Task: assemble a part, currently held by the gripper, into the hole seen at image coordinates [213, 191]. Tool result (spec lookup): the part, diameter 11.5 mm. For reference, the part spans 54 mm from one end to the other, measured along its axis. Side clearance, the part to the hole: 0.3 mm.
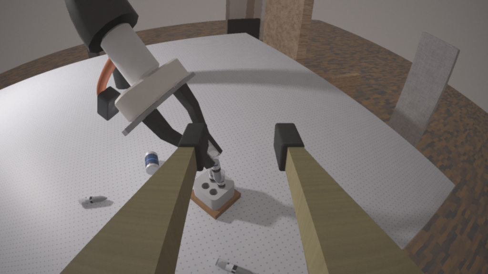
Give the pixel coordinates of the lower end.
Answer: [219, 183]

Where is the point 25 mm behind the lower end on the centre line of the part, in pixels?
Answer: [216, 170]

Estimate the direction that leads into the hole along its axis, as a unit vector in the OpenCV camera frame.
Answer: [-0.05, 0.77, 0.64]

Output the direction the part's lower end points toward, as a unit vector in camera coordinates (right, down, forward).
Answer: [0.06, 0.78, 0.62]

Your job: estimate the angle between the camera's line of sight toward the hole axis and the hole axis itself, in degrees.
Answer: 36.9

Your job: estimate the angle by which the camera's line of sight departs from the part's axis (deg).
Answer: 41.3

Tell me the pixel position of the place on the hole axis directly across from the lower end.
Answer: [212, 183]

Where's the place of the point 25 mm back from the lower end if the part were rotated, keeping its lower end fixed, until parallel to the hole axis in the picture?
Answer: [218, 170]

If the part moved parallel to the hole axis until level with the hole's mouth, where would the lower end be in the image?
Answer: [219, 191]

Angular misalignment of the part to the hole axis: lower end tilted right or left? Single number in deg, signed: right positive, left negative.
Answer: 5.9

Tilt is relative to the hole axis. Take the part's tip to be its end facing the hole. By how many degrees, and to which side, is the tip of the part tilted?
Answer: 5.9° to the right
